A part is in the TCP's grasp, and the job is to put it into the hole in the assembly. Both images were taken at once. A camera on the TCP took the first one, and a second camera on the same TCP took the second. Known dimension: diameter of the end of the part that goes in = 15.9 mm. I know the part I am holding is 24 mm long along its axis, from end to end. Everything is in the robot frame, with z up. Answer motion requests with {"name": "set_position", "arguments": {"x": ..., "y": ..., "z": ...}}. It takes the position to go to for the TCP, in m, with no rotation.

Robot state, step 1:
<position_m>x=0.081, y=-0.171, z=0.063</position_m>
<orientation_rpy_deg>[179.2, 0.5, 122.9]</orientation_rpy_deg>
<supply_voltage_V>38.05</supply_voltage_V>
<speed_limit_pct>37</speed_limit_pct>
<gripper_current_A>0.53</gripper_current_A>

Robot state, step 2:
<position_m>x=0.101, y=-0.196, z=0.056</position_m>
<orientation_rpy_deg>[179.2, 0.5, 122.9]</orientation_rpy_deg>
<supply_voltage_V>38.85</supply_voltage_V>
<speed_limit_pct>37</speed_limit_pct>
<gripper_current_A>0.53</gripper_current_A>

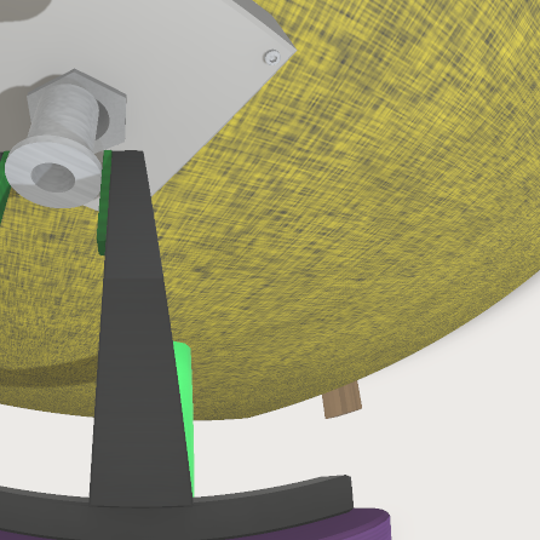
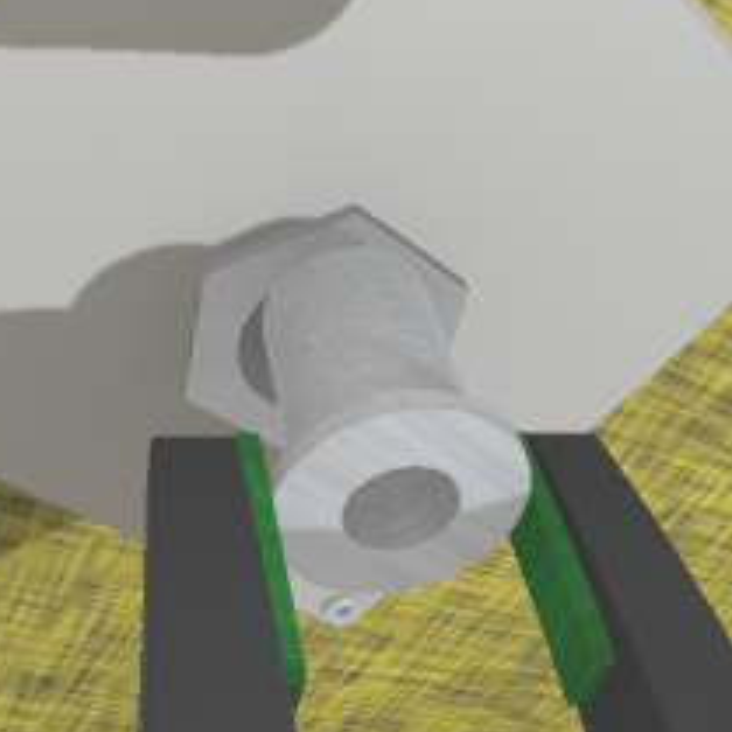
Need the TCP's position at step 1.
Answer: x=0.081, y=-0.171, z=0.063
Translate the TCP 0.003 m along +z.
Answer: {"name": "set_position", "arguments": {"x": 0.101, "y": -0.196, "z": 0.059}}
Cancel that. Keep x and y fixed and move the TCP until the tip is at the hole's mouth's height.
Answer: {"name": "set_position", "arguments": {"x": 0.101, "y": -0.196, "z": 0.050}}
